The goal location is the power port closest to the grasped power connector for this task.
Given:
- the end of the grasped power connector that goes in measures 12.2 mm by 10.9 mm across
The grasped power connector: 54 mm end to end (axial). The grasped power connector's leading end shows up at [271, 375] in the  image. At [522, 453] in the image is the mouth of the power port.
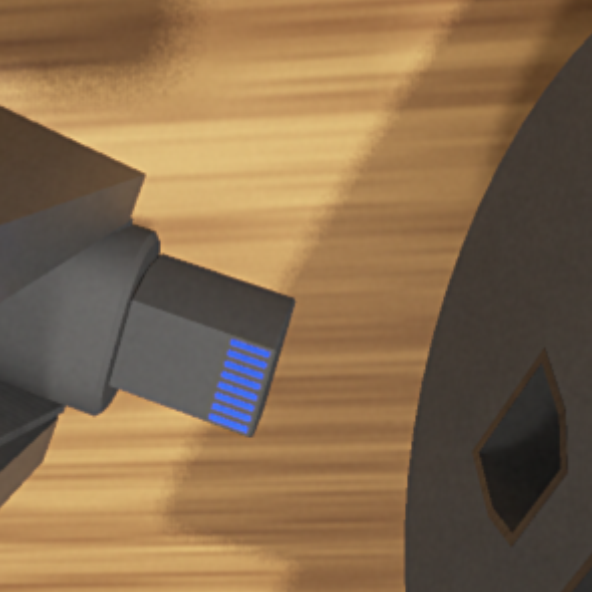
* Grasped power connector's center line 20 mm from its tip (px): [71, 303]
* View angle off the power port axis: 63 degrees
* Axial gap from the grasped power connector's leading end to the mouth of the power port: 23.5 mm
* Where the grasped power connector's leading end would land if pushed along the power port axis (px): [504, 445]
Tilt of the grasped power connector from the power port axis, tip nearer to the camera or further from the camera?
Nearer
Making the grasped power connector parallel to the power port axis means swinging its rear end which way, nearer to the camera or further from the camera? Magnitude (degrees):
Nearer, 20 degrees
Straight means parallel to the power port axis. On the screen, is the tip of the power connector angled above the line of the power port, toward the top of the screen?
No
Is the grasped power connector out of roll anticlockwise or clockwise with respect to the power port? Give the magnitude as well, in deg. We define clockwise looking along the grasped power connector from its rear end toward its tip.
Anticlockwise, 20 degrees
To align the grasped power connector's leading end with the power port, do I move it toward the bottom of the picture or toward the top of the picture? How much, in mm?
Down, 0.2 mm
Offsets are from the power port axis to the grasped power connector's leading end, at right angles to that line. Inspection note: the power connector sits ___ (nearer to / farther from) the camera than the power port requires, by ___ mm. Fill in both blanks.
Farther from, 3.7 mm
